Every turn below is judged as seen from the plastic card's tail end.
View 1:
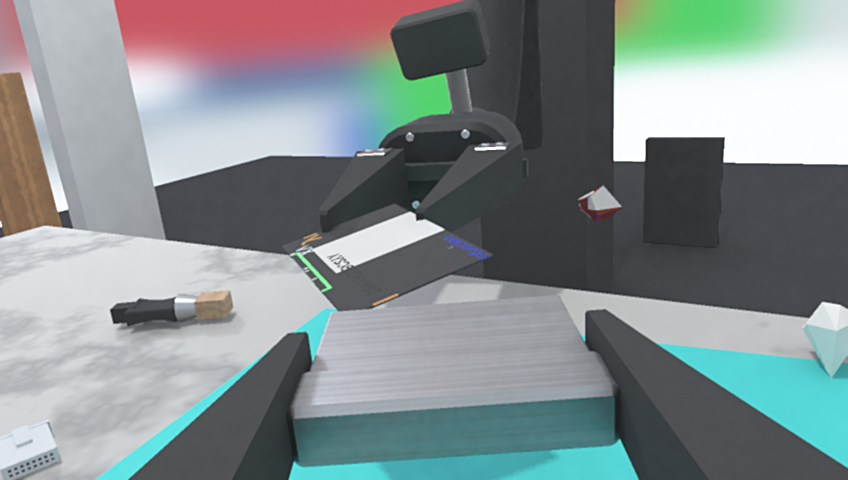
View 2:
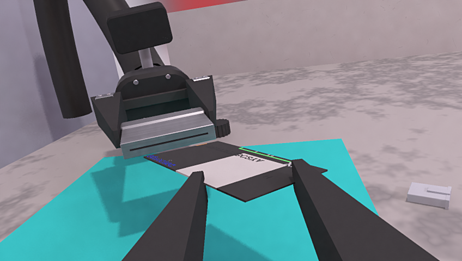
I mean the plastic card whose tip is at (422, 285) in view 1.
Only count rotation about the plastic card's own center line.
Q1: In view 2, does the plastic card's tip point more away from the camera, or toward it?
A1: Away

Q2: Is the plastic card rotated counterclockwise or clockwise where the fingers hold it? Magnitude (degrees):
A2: Clockwise, 8°

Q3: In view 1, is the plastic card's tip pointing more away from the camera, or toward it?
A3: Toward
